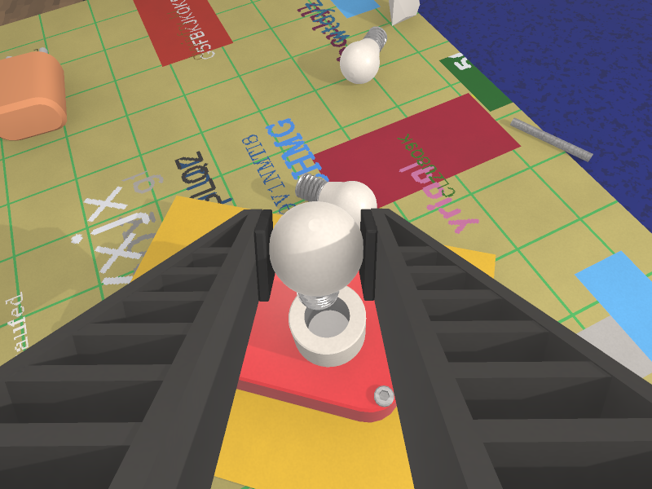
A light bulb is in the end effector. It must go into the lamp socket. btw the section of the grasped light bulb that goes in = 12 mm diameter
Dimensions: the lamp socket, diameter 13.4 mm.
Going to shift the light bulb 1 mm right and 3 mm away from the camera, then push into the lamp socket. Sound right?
No. That move goes the wrong way. Swing the light bulb's rear end 3° left and 4° away from the camera, pivoting on its leading end. Shift the light bulb 1 mm right and 3 mm toward the camera. Then slide it straight in.
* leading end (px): (317, 290)
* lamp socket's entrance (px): (327, 315)
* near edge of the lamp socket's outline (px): (330, 337)
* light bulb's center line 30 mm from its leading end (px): (316, 239)
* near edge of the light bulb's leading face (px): (321, 310)
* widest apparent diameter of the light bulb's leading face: 42 px
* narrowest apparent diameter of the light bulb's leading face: 39 px
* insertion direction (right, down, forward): [0.06, 0.52, 0.85]
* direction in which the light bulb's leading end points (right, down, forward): [0.00, 0.46, 0.89]
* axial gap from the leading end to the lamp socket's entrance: 10 mm
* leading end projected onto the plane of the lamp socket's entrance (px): (320, 305)
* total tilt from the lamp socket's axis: 5°
